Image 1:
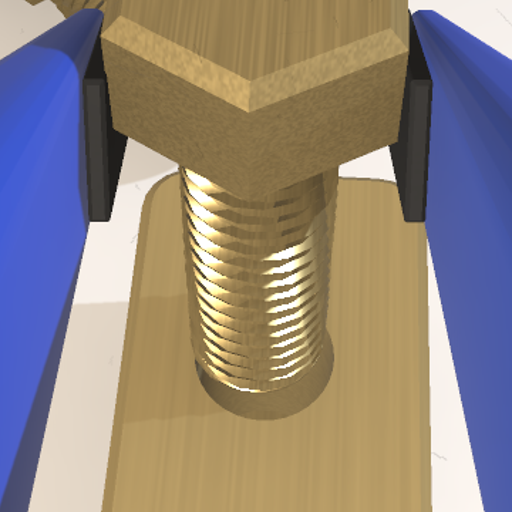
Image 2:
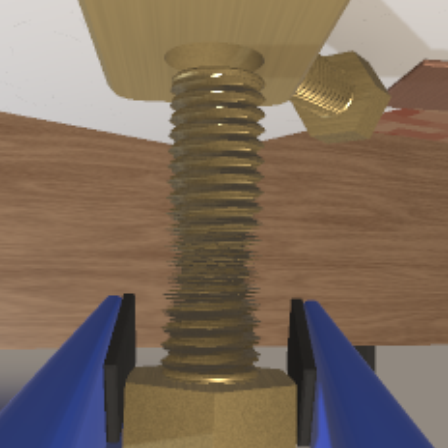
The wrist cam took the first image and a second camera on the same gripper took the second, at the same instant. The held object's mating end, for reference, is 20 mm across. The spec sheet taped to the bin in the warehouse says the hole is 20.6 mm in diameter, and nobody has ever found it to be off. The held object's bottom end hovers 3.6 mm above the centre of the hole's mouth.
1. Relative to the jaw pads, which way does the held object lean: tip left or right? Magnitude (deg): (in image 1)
0.0°
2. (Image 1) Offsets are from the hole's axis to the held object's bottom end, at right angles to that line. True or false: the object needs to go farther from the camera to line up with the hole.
False
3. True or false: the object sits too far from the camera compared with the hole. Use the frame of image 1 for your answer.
True
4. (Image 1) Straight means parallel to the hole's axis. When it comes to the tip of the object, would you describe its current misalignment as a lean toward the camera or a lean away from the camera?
Toward
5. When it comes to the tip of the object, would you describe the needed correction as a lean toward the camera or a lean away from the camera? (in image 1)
Away
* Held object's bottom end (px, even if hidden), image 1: (258, 335)
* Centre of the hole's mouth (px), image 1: (264, 355)
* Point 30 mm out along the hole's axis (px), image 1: (265, 249)
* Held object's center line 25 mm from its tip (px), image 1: (258, 240)
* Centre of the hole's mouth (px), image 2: (214, 60)
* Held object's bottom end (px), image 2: (218, 79)
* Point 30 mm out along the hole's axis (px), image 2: (209, 205)
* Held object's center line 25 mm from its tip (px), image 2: (215, 200)
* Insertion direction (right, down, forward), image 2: [0.03, -0.99, 0.17]
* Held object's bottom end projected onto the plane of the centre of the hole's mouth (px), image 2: (219, 62)
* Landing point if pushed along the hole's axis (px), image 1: (258, 347)
